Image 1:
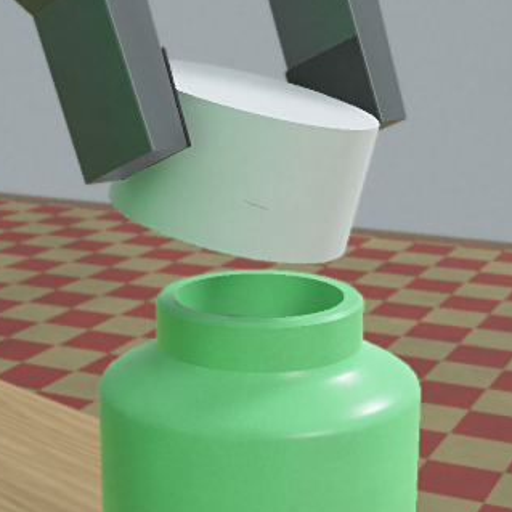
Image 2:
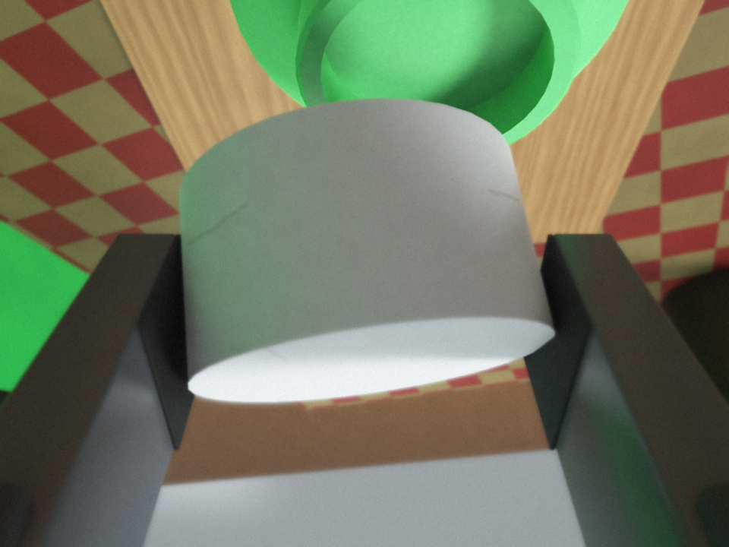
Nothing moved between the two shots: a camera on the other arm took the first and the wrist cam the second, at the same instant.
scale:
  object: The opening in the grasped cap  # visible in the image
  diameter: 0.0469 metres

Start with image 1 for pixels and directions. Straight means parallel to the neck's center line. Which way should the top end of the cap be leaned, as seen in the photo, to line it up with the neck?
Left

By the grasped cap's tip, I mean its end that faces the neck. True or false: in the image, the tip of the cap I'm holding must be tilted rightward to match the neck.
True

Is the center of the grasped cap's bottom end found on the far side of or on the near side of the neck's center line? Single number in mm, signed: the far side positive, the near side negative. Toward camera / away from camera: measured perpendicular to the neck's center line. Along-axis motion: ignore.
-13.6

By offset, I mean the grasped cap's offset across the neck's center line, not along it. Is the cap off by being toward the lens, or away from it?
Toward the lens, 13.6 mm.

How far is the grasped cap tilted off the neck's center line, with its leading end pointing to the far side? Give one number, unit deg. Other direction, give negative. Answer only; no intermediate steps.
+3

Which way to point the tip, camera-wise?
Toward the camera.
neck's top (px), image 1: [259, 294]
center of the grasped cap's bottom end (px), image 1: [226, 220]
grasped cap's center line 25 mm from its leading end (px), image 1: [255, 105]
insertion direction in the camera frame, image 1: [0.00, 0.97, 0.25]
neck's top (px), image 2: [435, 79]
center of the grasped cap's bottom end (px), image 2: [347, 194]
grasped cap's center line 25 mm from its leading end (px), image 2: [370, 350]
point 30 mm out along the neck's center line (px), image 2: [447, 229]
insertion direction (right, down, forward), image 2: [0.00, -0.87, 0.50]
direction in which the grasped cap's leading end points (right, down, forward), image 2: [-0.14, -0.94, 0.32]
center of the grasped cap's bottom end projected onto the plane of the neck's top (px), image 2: [349, 102]
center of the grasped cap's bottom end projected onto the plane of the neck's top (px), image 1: [226, 311]

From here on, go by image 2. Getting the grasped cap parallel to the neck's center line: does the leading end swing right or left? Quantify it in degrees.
right, 7°

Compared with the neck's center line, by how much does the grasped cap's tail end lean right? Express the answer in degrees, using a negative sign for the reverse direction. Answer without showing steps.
+7
